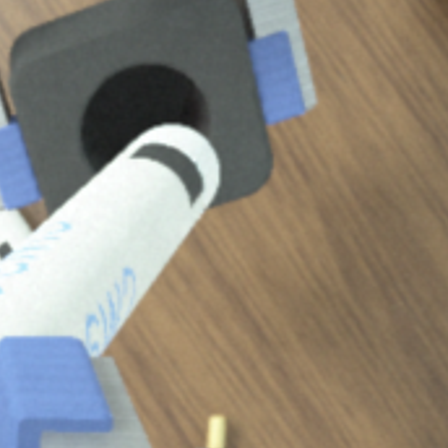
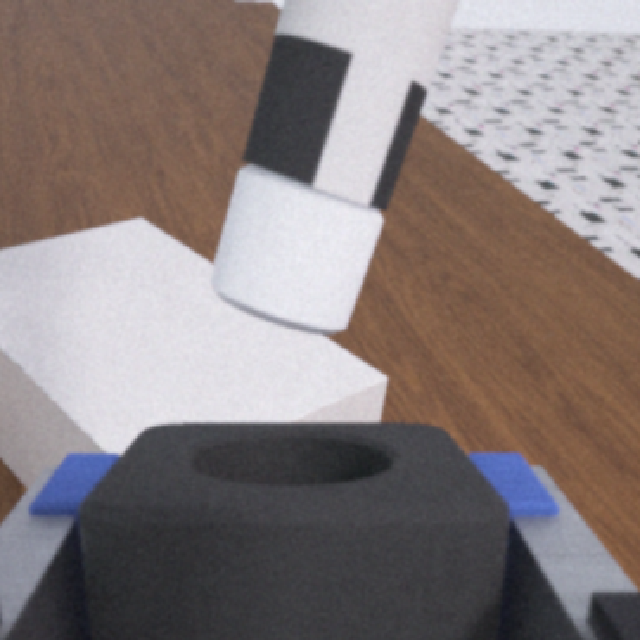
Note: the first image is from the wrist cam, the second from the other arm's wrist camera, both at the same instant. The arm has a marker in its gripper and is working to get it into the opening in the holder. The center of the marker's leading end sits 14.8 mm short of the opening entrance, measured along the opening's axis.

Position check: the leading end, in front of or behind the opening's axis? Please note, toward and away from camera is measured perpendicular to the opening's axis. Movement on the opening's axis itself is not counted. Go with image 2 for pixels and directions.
Behind
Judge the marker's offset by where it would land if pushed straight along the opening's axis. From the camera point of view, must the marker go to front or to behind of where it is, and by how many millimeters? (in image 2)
To front, 4.6 mm
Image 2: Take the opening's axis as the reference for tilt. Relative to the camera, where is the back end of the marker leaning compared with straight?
Toward the camera
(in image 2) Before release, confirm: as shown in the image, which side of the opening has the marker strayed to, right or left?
Left
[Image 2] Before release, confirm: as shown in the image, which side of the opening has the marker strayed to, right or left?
Left
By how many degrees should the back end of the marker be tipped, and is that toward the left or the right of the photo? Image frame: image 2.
17.8°, toward the left.
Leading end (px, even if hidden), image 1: (172, 172)
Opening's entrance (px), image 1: (145, 130)
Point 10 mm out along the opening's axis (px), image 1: (151, 142)
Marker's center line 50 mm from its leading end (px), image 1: (90, 264)
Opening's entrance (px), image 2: (291, 454)
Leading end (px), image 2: (276, 312)
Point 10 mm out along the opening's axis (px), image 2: (290, 362)
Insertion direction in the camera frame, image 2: [0.00, 0.94, 0.34]
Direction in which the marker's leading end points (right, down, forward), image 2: [-0.31, 0.86, 0.41]
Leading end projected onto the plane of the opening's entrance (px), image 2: (277, 444)
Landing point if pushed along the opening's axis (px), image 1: (161, 152)
